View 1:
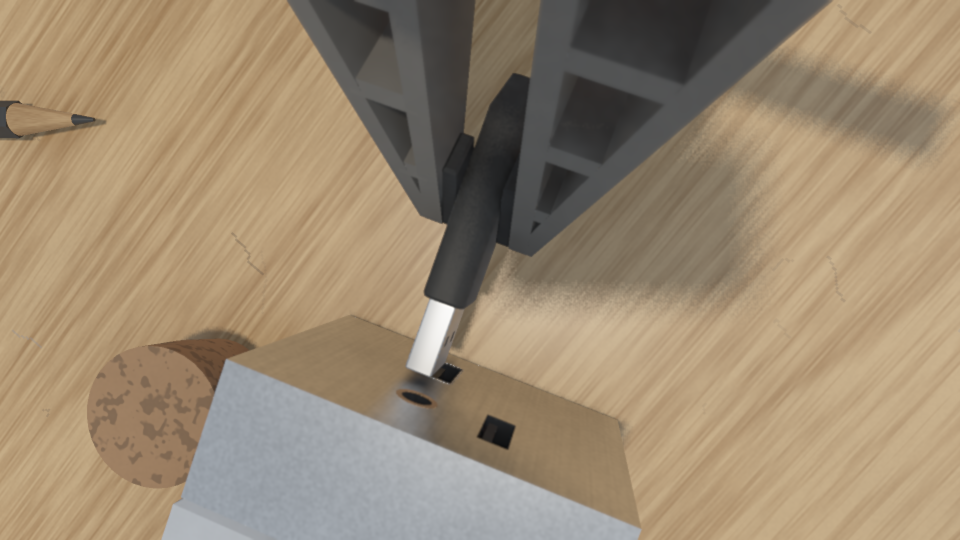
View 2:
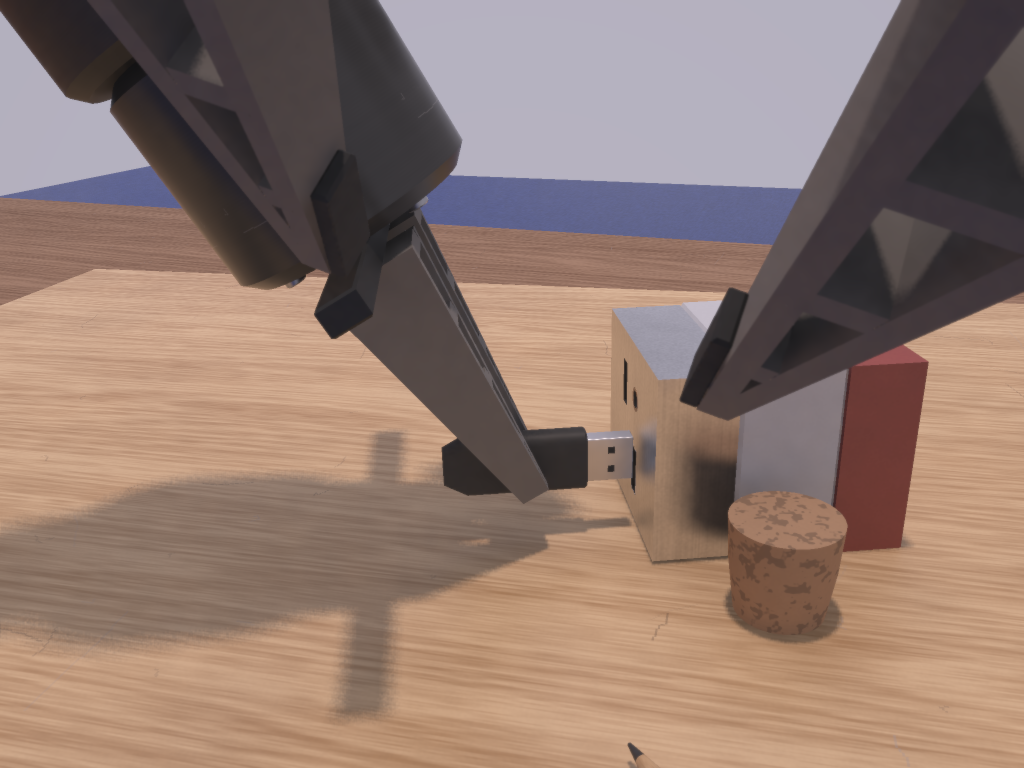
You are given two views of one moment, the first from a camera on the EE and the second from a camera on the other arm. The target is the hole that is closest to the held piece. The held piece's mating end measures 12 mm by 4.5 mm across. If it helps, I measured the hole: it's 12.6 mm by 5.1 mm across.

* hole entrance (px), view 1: [443, 371]
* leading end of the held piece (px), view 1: [425, 365]
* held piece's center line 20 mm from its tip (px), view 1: [466, 253]
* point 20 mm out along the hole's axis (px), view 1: [482, 264]
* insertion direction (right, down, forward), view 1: [-0.34, 0.94, 0.10]
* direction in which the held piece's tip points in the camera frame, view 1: [-0.34, 0.94, 0.10]
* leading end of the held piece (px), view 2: [631, 454]
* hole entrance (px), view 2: [633, 469]
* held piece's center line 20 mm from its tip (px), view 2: [555, 459]
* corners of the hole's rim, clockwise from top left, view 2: [632, 443], [636, 452], [635, 494], [631, 485]
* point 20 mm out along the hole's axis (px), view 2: [559, 474]
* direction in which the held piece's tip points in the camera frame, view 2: [1.00, -0.06, 0.07]
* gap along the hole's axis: 1 mm
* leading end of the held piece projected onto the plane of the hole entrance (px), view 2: [636, 453]
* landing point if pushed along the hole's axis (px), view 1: [423, 372]
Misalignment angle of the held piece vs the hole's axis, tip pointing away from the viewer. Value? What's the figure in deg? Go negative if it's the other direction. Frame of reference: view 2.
0
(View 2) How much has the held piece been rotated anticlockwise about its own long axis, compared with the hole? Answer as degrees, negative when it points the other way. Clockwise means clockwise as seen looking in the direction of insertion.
0
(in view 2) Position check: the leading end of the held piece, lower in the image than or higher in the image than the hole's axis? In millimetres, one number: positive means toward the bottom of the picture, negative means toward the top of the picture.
-4
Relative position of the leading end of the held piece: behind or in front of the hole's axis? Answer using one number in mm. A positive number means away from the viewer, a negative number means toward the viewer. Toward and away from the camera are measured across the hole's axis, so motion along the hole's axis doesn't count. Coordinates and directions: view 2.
-5
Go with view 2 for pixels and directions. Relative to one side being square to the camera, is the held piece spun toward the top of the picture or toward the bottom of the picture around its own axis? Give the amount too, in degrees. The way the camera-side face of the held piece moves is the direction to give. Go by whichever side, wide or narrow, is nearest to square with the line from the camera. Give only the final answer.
27° down
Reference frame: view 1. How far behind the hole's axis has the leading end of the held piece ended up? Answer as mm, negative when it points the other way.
-5
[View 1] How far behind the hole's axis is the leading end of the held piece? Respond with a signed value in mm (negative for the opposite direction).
-5
